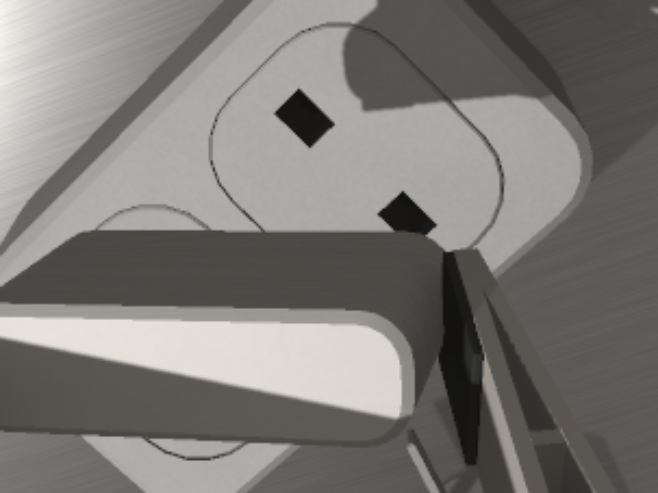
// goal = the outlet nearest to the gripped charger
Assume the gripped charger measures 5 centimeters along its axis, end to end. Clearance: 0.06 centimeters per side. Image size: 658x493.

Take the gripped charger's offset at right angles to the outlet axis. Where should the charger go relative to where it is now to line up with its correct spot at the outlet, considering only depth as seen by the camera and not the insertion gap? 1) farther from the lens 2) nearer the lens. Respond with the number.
1
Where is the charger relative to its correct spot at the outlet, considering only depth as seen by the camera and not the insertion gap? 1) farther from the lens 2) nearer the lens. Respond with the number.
2
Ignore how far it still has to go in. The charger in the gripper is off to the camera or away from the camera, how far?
To the camera, 3.0 mm.
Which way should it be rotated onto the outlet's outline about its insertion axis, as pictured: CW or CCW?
CW
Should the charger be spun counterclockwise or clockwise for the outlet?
Clockwise
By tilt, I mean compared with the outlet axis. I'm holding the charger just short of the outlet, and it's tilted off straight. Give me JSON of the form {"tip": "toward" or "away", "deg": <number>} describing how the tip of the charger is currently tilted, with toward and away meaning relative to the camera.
{"tip": "away", "deg": 5}
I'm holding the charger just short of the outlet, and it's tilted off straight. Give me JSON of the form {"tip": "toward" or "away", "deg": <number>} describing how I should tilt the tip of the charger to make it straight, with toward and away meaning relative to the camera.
{"tip": "toward", "deg": 5}
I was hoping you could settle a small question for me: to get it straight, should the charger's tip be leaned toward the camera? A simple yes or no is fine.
Yes
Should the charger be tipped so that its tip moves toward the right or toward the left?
Its tip should move toward the left.
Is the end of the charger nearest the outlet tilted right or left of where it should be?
right
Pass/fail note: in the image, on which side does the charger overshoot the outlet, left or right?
Left
